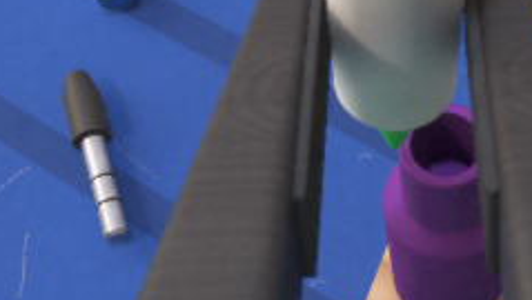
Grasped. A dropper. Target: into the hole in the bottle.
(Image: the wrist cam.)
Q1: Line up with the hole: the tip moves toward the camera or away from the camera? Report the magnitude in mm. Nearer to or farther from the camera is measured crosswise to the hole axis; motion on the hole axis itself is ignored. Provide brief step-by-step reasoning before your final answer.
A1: Tip at [395, 142], hole at [445, 143]
Gap along the axis ≈ 16.2 mm
Pushed straight in, it lands at [400, 186]
Its miss has a component of 40.2 px toward the camera
Scale that way ≈ 5.48 px/mm
Offset = 40.2 / 5.48 = 7.3 mm
So: Away, 7.3 mm
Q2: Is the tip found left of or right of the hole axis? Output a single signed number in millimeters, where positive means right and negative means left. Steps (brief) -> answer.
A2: Tip at [395, 142], hole at [445, 143]
Gap along the axis ≈ 16.2 mm
Pushed straight in, it lands at [400, 186]
Its miss has a component of 47.7 px left
Scale that way ≈ 6.05 px/mm
Offset = 47.7 / 6.05 = 7.9 mm
So: -7.9
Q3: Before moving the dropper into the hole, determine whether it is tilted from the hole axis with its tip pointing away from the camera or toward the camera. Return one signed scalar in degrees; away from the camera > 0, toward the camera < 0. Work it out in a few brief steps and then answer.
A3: If it were straight, the dropper would be seen about 27° from end-on
It's seen about 28° from end-on
Its tail end leans 28 - 27 = 1° away from the camera, so its tip points toward the camera
So: -1
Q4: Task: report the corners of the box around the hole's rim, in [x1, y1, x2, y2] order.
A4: [409, 112, 481, 176]
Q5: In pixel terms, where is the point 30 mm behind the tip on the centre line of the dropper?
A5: [395, 34]
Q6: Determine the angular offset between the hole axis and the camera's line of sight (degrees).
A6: 26°
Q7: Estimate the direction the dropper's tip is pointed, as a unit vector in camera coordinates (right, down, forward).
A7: [0.05, 0.56, 0.83]
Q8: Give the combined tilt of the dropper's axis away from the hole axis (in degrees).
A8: 3°
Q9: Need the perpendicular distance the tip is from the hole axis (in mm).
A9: 10.8 mm
